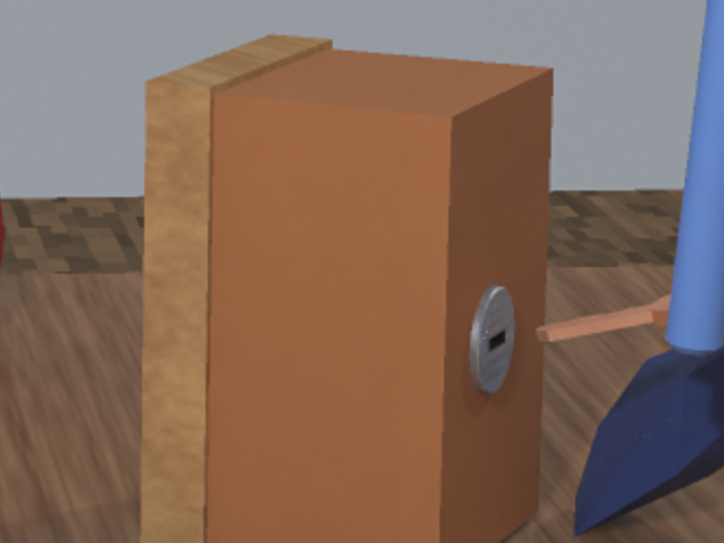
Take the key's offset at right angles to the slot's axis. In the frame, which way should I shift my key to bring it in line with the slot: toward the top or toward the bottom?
bottom
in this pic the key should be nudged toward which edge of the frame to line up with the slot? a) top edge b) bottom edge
b
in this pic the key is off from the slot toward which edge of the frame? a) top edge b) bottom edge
a
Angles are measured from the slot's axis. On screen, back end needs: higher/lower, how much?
Lower, 18°
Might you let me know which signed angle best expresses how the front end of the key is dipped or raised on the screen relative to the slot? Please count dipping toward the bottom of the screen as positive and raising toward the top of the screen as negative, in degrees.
+18°
